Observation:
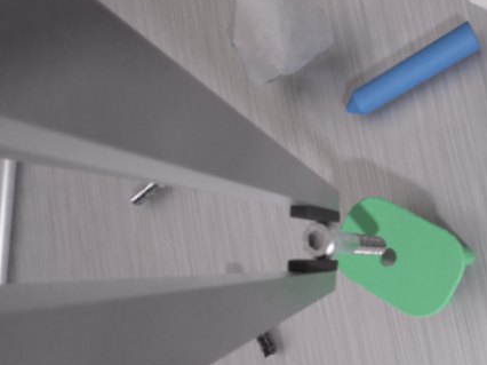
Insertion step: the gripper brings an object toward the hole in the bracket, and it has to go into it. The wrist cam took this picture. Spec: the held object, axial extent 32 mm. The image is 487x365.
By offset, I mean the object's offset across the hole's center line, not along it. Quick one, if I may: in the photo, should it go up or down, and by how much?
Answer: Down, 2.9 mm
